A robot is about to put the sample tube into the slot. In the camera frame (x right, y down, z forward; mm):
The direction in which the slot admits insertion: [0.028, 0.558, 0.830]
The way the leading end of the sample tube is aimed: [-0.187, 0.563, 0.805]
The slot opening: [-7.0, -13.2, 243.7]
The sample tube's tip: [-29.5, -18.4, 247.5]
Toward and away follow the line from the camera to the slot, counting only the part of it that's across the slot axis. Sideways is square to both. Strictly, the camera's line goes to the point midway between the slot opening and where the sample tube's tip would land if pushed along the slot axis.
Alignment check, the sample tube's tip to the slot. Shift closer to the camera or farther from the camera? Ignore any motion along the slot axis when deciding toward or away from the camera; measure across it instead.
Closer
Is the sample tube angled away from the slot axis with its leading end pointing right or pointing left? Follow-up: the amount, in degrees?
Left, 12°
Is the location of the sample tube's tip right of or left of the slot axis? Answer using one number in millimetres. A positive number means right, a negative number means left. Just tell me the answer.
-21.3
